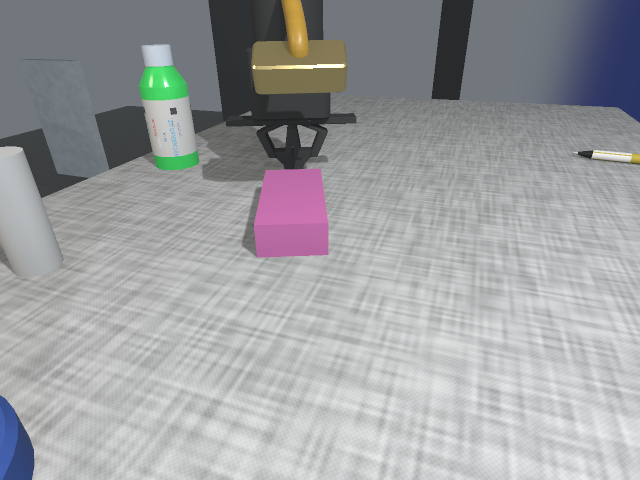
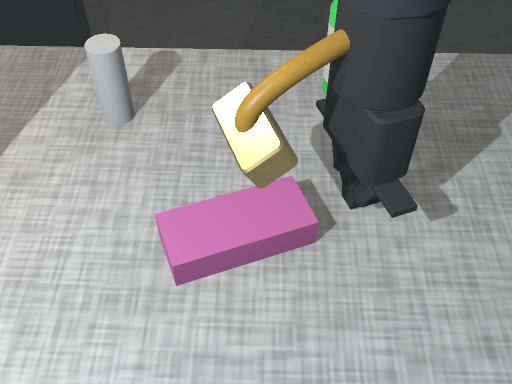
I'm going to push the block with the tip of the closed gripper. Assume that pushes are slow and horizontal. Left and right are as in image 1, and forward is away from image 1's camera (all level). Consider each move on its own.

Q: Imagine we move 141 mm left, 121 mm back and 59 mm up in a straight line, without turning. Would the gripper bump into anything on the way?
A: No

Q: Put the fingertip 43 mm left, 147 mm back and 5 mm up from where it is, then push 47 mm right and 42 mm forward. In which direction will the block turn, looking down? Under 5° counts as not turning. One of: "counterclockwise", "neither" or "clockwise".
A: counterclockwise

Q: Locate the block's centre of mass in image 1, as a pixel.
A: (293, 207)

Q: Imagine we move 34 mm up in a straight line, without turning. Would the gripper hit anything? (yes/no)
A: no

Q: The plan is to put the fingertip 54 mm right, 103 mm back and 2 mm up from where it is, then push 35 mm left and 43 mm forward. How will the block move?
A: It slides, and turns counterclockwise by about 25° (seen from above).

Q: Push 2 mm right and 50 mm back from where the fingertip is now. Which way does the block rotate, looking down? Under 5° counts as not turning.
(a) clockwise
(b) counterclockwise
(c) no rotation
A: c

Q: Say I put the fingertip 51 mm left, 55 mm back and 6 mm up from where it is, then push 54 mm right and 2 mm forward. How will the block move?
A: It slides, and turns clockwise by about 35° (seen from above).

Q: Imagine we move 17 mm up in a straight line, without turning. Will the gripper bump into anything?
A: No

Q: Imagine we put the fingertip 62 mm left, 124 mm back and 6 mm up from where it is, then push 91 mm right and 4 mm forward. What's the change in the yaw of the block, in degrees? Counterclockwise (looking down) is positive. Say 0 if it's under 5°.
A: 54

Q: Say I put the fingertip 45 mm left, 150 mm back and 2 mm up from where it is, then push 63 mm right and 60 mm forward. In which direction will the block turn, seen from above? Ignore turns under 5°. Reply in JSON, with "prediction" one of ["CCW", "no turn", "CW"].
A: {"prediction": "CCW"}
